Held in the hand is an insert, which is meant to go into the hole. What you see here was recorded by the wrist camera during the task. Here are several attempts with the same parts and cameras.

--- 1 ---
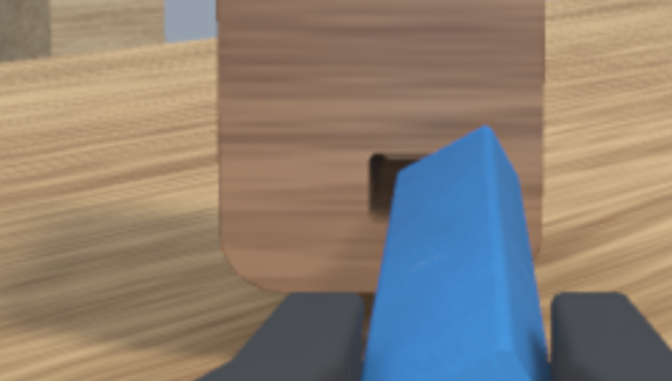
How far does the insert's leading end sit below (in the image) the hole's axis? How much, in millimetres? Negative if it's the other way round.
-2.1

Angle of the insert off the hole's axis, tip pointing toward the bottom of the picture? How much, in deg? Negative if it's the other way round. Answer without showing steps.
0.0

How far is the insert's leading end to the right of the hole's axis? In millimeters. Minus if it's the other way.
5.6

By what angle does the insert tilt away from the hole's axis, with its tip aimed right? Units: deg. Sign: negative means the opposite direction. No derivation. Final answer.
0.0
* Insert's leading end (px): (458,179)
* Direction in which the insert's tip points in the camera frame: [-0.02, -0.09, 1.00]

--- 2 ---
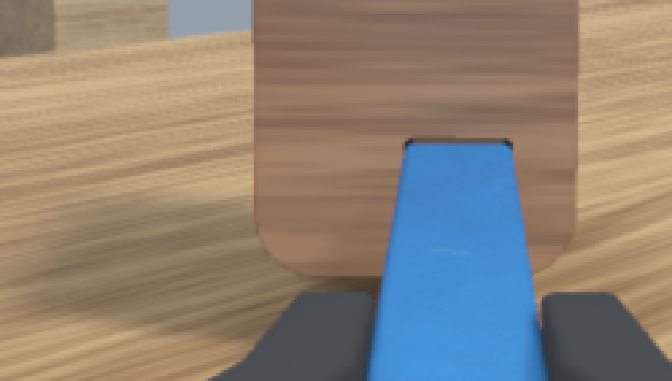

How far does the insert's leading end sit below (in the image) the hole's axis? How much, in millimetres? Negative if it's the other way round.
0.0

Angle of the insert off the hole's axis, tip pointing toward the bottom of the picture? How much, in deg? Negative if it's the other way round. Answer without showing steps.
0.0

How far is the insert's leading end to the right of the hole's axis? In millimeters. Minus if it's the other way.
0.0

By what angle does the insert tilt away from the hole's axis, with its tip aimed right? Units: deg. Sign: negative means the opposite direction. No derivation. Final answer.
0.0
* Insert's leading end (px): (458,179)
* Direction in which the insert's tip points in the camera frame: [-0.02, -0.09, 1.00]

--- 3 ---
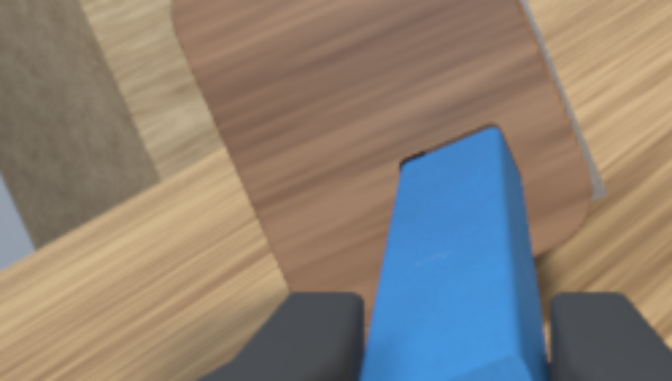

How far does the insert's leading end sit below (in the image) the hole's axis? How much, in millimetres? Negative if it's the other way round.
-0.1

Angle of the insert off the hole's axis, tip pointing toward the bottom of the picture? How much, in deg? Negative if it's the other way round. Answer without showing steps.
-0.1

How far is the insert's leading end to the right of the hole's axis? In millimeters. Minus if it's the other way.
0.2

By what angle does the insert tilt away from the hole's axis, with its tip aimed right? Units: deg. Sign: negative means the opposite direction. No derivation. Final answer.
0.3
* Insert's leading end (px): (461,177)
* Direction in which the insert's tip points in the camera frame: [-0.01, -0.10, 1.00]

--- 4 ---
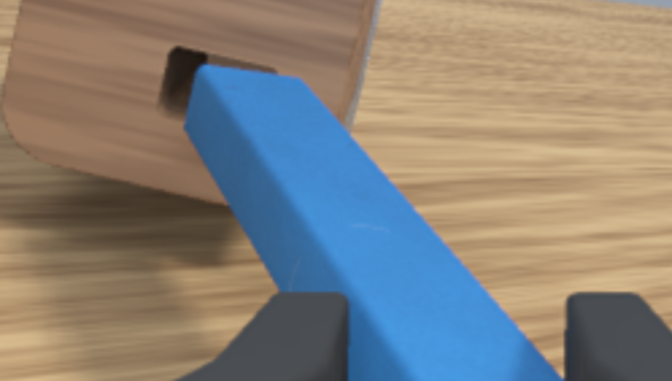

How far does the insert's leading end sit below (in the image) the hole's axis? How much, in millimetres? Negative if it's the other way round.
0.9

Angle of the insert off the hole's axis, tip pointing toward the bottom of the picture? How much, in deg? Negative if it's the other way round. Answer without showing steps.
-9.3

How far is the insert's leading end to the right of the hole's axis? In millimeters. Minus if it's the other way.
5.3

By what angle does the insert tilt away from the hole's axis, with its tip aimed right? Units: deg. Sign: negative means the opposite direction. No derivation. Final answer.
-22.4
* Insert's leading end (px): (244,105)
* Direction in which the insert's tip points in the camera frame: [-0.40, -0.25, 0.88]

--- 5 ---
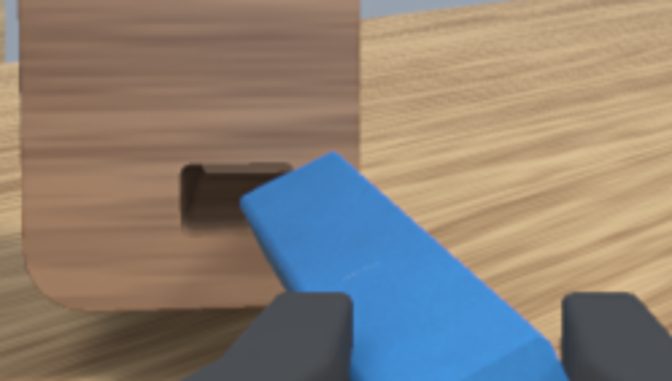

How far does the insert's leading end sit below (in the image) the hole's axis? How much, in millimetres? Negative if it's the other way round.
0.5

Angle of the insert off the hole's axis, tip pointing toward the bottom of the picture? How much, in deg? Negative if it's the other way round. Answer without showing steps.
1.5

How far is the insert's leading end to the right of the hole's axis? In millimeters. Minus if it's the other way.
10.3

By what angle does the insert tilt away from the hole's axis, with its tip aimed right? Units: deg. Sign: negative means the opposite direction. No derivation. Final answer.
-10.6
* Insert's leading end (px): (302,205)
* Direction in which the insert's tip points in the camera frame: [-0.30, -0.05, 0.95]
